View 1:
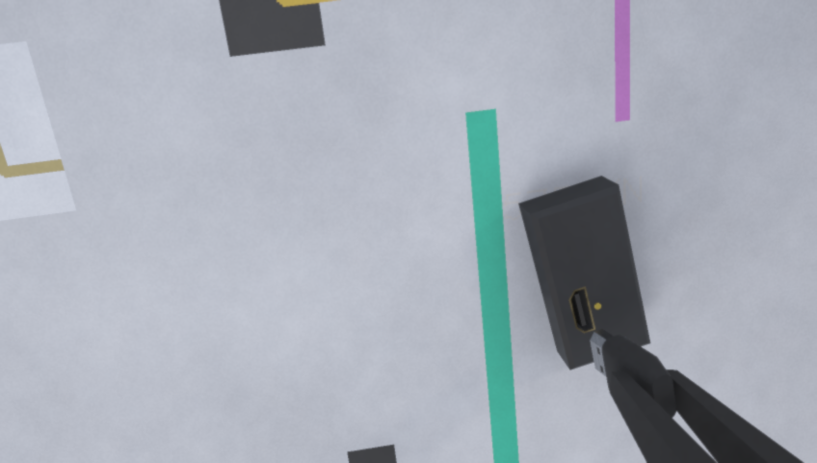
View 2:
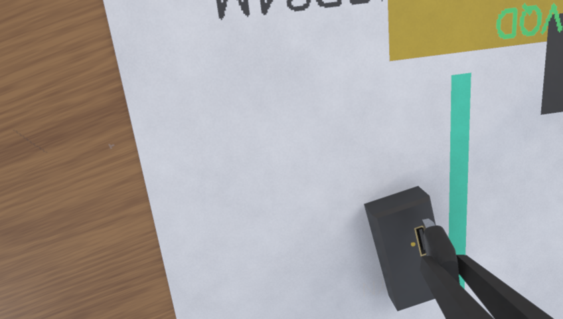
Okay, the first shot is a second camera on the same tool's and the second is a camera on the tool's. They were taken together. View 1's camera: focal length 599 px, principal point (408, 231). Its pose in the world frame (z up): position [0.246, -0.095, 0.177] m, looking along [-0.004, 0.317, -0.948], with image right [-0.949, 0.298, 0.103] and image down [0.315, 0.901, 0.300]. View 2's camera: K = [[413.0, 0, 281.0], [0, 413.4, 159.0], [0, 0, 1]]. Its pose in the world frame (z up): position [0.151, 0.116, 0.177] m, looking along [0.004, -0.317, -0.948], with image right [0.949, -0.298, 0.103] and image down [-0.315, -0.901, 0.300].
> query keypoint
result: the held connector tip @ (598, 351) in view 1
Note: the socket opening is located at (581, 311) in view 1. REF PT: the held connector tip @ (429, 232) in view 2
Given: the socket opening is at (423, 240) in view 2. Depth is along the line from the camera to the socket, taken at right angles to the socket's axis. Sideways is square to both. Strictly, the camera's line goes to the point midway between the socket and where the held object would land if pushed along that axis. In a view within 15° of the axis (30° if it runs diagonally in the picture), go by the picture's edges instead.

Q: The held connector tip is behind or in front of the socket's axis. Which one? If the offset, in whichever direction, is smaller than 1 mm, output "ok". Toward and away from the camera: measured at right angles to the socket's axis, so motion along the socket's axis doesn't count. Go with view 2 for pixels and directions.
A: in front

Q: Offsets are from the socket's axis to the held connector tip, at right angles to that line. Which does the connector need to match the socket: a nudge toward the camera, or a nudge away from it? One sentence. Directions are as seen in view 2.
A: It needs a nudge away from the camera.

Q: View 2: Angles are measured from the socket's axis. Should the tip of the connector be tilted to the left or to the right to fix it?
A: The tip should be tilted to the left.

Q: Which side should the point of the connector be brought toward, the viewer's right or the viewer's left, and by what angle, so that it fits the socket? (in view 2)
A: The viewer's left, 10°

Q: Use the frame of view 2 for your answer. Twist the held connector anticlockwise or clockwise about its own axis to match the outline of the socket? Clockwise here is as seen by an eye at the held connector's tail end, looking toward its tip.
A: anticlockwise

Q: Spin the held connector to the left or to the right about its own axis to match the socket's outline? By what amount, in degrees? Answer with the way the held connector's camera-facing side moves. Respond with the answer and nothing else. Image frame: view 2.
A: 4° left
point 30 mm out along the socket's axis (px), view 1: (624, 360)
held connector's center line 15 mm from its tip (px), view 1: (629, 373)
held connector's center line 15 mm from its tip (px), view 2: (439, 252)
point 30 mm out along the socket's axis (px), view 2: (456, 277)
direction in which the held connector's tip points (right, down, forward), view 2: [0.07, -0.37, 0.92]
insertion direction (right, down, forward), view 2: [-0.10, -0.30, 0.95]
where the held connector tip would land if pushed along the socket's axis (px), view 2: (420, 222)
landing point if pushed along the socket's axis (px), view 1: (586, 337)
